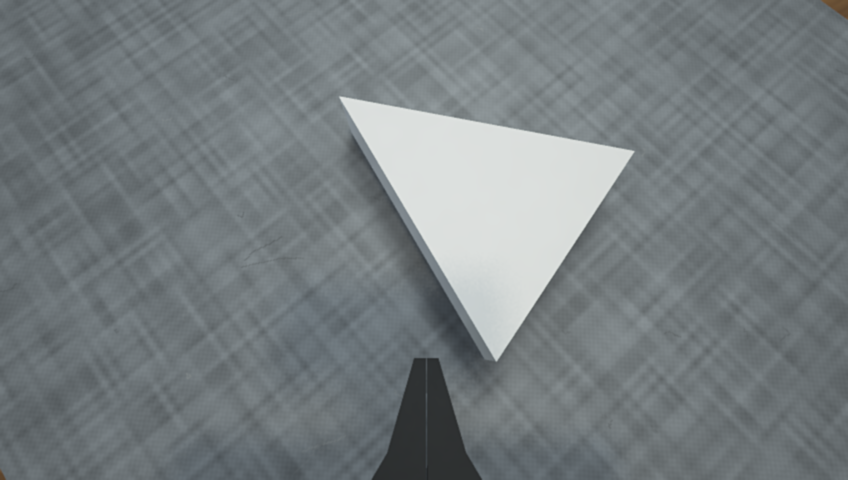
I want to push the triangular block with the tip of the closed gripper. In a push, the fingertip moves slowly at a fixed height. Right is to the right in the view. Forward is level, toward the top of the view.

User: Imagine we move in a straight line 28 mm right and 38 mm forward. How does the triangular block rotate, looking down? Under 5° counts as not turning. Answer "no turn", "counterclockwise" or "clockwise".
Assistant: counterclockwise

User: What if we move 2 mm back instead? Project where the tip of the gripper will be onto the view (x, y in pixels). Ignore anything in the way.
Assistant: (426, 387)
